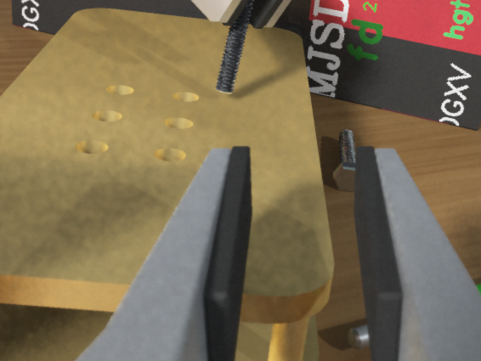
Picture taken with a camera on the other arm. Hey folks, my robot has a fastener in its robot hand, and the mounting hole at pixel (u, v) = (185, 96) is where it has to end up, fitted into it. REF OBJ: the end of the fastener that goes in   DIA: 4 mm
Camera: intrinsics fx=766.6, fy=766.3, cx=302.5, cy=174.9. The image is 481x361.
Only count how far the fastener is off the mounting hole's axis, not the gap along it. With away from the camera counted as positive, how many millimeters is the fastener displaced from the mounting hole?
-1 mm

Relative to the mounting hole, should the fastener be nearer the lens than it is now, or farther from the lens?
Farther

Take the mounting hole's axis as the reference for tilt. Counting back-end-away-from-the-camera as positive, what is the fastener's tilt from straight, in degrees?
7 degrees

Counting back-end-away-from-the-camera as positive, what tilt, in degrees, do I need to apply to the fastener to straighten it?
-7 degrees

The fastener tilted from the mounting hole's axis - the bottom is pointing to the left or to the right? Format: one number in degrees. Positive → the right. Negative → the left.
-8

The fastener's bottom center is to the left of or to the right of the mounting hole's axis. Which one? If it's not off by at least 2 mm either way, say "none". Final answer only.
Right

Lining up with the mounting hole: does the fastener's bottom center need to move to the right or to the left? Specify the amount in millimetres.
8 mm left
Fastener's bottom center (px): (223, 90)
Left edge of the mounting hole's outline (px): (172, 95)
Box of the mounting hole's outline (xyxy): [172, 91, 198, 101]
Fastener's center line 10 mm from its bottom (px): (234, 44)
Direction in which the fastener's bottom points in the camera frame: [-0.25, 0.92, 0.31]
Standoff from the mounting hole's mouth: 3 mm
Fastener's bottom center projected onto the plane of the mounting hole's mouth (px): (222, 102)
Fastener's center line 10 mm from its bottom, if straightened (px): (227, 45)
